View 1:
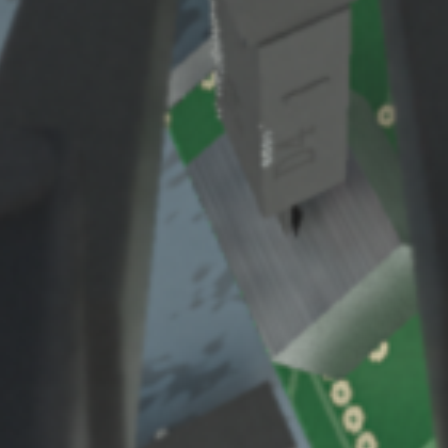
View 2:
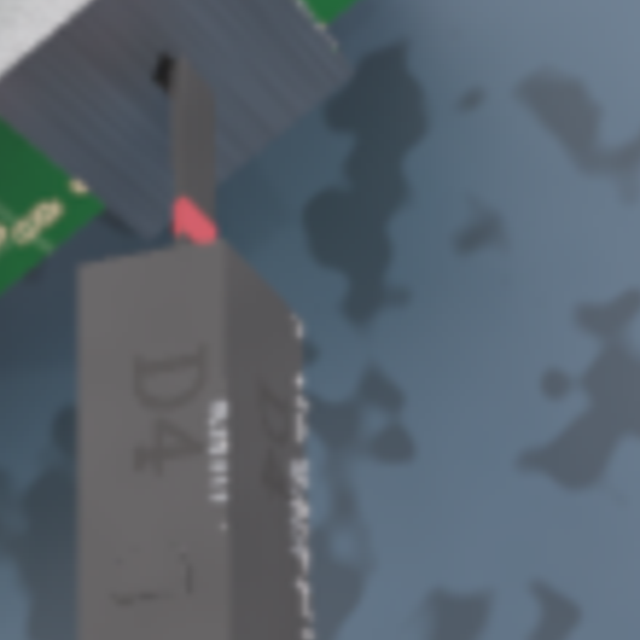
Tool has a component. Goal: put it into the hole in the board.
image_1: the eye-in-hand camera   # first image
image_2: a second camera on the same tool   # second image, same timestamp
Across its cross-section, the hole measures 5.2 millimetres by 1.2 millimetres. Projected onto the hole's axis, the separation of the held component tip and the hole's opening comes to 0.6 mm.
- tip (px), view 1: (281, 216)
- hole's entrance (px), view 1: (288, 204)
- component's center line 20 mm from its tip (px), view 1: (279, 99)
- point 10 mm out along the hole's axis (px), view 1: (236, 180)
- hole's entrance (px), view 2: (176, 83)
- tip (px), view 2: (190, 73)
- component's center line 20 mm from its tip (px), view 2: (195, 424)
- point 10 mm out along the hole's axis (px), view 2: (268, 211)
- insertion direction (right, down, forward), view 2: [-0.51, -0.74, 0.44]
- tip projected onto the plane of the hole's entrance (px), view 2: (184, 66)
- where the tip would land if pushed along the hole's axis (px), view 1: (284, 217)
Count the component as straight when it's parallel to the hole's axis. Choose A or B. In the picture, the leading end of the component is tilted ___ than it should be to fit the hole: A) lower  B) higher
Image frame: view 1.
A
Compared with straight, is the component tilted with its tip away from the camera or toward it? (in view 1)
It's tilted with its tip away from the camera.
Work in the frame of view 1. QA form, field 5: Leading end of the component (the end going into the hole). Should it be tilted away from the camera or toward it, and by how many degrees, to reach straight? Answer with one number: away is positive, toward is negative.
-20°
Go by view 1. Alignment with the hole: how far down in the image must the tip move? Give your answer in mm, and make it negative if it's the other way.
-1.2
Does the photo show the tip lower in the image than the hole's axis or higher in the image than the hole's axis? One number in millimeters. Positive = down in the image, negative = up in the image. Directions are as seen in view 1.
1.2
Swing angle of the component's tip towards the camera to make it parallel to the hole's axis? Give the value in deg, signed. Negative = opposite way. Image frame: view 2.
-2
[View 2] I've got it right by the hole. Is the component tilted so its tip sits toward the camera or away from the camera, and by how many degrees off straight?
Tip toward the camera, 2°
